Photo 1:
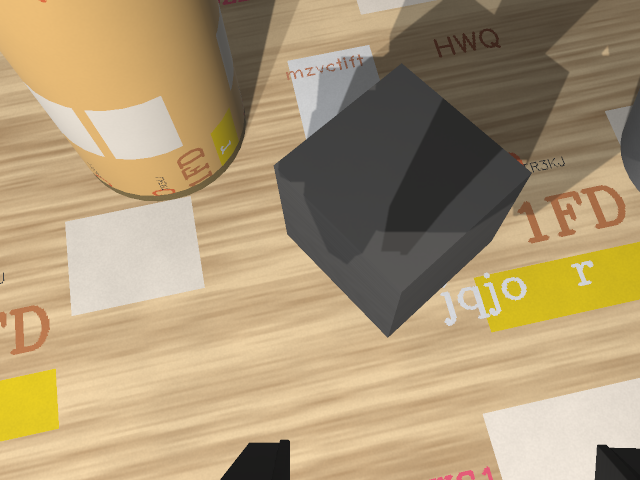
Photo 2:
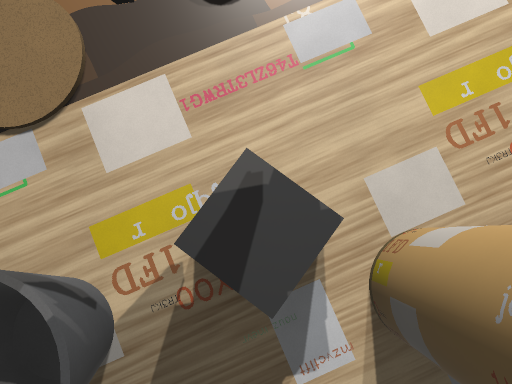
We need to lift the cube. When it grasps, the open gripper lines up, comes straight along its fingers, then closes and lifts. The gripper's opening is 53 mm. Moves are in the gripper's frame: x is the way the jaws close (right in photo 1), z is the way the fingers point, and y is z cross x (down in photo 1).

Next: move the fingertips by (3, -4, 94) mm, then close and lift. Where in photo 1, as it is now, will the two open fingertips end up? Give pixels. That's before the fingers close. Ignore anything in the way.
(322, 307) and (488, 308)

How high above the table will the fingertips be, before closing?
20 mm

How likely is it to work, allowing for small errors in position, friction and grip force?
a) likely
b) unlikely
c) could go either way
b
